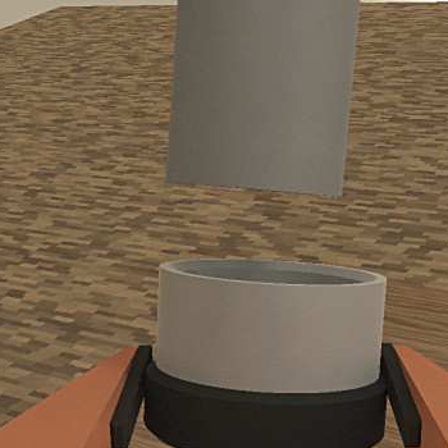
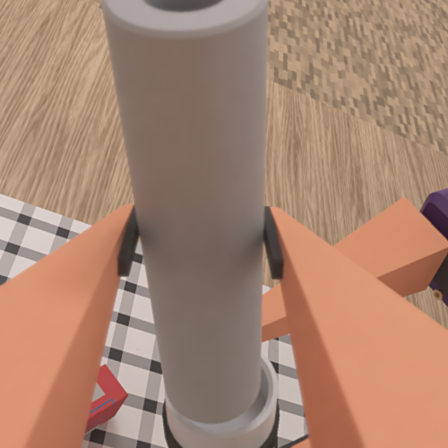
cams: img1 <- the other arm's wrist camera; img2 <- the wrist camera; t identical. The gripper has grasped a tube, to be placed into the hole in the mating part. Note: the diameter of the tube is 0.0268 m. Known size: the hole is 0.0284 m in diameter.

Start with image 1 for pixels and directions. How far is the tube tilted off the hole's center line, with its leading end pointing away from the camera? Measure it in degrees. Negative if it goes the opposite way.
-1
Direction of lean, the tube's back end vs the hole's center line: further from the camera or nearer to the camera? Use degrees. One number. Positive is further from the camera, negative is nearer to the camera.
1
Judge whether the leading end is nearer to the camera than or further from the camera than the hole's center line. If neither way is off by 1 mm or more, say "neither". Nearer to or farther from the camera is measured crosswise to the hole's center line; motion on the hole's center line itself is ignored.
Further
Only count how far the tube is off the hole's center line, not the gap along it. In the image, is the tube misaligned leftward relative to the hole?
Yes
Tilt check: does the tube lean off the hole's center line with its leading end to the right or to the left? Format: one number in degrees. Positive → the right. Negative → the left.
-2
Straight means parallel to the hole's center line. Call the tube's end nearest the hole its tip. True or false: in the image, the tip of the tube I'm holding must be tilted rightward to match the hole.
True
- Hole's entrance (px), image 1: (273, 270)
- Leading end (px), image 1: (254, 189)
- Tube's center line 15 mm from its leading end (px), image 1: (262, 87)
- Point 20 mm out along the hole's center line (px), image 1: (281, 133)
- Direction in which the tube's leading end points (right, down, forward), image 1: [-0.09, 0.98, 0.16]
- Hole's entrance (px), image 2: (221, 384)
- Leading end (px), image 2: (212, 379)
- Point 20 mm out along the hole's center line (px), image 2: (221, 346)
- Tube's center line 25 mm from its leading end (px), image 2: (208, 325)
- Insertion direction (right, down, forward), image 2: [-0.01, 0.72, 0.70]
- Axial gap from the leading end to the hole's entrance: 11.7 mm
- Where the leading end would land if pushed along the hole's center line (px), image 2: (212, 401)
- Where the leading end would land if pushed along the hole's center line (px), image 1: (249, 266)
